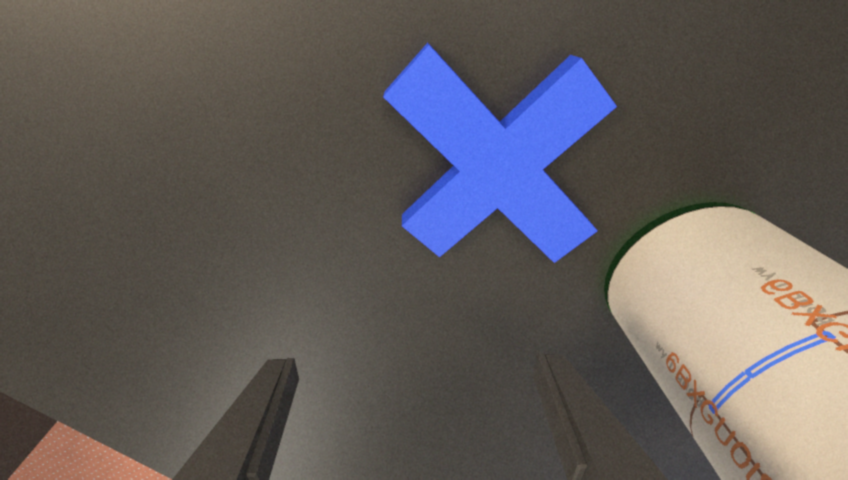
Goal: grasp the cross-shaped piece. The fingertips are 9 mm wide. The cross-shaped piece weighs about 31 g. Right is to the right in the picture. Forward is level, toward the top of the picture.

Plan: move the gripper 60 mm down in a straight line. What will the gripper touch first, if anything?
Nothing
